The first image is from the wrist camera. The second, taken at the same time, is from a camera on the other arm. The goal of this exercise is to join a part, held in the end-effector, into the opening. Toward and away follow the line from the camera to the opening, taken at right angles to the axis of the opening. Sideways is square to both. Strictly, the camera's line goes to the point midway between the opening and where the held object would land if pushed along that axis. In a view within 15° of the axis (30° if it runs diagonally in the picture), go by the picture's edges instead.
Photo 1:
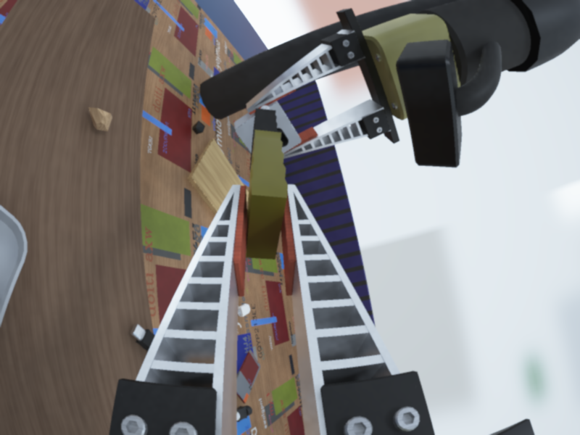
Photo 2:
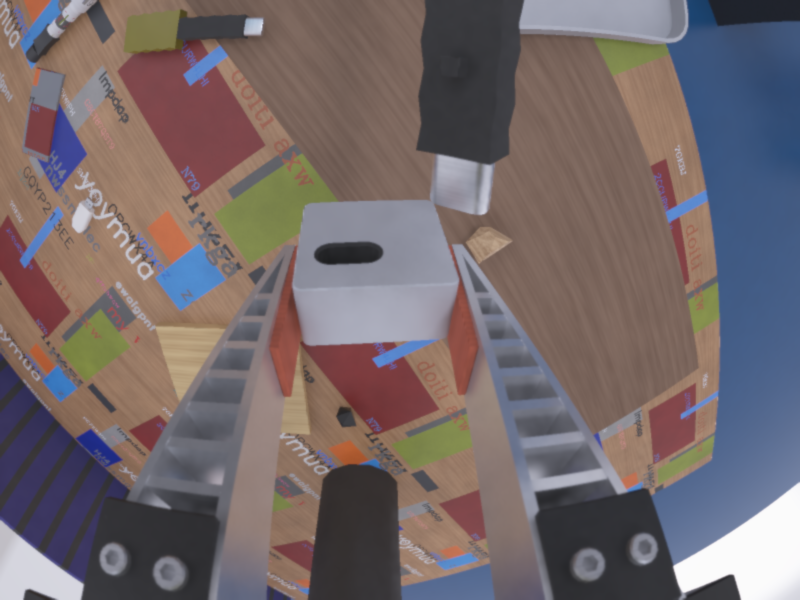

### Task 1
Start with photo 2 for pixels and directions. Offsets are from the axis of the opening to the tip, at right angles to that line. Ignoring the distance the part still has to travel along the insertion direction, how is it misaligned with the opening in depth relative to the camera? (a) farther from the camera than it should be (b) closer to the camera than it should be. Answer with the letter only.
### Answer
a
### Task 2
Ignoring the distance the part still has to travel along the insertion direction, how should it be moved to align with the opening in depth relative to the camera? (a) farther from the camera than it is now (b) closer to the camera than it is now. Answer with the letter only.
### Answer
b
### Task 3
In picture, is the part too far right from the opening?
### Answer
Yes
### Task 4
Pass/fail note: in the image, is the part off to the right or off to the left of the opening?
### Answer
Off to the right
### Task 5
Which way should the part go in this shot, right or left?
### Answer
It should go left.
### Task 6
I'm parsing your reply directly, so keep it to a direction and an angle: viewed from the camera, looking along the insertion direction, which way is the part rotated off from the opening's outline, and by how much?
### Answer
clockwise 38.7°
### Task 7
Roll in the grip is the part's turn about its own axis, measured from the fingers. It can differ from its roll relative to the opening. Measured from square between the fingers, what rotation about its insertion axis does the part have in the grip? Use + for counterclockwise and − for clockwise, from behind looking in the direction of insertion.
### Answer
-6.4°
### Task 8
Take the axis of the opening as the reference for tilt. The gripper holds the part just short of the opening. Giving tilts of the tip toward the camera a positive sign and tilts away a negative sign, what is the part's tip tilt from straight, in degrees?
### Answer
+8.5°
